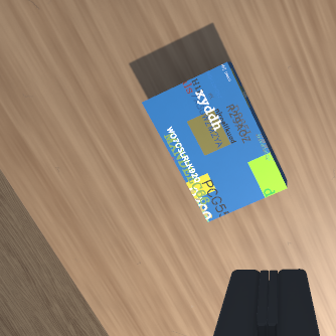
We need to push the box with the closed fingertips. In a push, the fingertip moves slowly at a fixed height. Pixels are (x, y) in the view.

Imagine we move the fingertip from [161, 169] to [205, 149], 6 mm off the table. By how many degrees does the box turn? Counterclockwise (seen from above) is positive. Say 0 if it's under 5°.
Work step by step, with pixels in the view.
In the view, it goes mostly right.
The center of mass is at [219, 143].
The push's line passes through the center of mass.
Pushing right, through the center of mass, slides it with almost no turn.
Answer: 0
